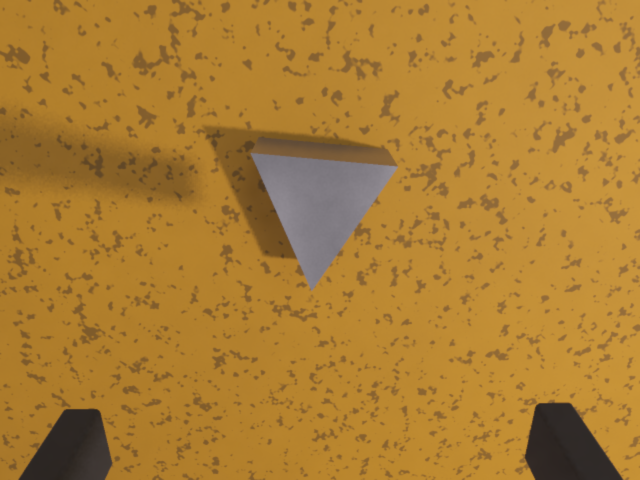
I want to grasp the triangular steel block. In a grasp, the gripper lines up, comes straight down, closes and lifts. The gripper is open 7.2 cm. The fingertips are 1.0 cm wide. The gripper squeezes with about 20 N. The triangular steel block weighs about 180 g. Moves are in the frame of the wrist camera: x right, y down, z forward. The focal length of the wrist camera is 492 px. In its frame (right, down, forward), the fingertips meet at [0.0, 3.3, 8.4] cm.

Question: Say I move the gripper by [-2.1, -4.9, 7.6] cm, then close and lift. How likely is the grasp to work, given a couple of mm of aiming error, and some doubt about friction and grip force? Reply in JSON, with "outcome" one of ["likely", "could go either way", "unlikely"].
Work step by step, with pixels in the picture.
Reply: Open fingertips: [143, 193] and [365, 191]
Their height above the table: 1.3 cm
Way in: a finger hits the triangular steel block at [386, 182].
Answer: {"outcome": "unlikely"}
